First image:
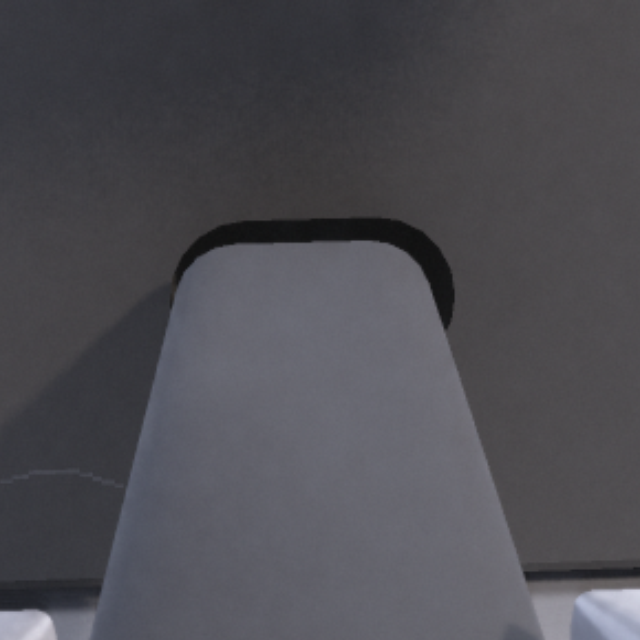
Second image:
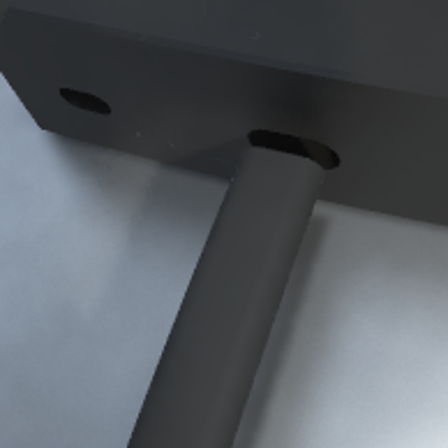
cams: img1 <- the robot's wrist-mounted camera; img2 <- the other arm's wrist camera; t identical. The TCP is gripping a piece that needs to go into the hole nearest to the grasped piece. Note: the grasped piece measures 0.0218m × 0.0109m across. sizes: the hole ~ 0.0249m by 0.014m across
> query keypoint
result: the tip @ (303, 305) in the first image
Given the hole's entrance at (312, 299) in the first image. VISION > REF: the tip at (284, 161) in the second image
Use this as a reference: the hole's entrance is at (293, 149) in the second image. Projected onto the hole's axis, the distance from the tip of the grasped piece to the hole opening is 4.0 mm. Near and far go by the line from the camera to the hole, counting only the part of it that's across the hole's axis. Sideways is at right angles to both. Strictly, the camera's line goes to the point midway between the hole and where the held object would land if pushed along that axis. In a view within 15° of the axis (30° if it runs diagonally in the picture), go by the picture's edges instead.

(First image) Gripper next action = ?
It's lined up and straight, so guide it straight in.
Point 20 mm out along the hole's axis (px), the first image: (316, 358)
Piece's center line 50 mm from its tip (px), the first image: (310, 495)
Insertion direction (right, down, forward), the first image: [-0.04, -0.41, 0.91]
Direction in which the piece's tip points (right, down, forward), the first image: [-0.04, -0.41, 0.91]
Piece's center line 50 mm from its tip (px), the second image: (214, 348)
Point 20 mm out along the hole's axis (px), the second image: (266, 219)
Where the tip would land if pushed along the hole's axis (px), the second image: (289, 148)
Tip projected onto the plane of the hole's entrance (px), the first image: (303, 295)
